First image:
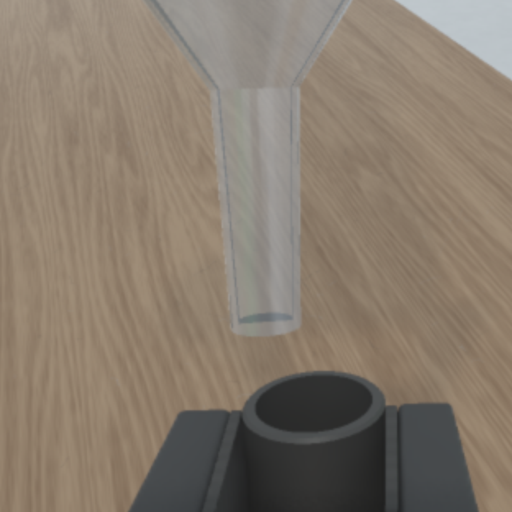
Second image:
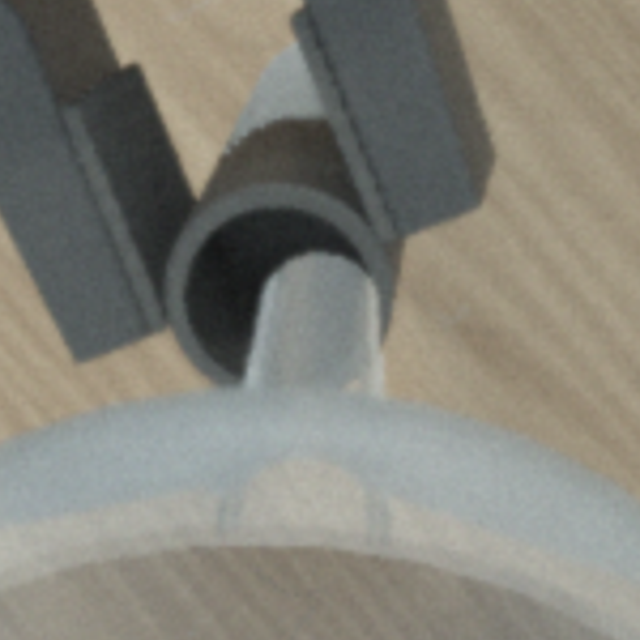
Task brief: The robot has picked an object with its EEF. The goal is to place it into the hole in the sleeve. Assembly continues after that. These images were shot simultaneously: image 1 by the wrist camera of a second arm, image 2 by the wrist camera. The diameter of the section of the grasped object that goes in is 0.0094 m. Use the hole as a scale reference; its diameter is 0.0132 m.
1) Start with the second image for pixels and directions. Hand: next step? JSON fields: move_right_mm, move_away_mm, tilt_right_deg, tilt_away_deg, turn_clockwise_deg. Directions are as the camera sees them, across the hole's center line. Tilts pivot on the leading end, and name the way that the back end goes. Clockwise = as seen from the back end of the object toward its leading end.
{"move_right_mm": -2.9, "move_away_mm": 3.7, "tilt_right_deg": -5, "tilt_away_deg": -7, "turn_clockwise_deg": 0}
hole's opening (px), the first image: (314, 401)
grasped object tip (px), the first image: (266, 326)
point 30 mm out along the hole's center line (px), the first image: (296, 140)
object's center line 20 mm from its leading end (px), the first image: (257, 143)
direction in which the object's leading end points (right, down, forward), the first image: [0.04, 1.00, 0.09]
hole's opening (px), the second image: (278, 297)
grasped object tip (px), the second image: (320, 306)
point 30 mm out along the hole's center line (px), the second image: (221, 468)
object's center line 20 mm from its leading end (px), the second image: (308, 466)
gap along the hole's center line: 9.7 mm
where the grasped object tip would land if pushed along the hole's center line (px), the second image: (332, 261)
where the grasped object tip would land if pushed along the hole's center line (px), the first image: (272, 407)
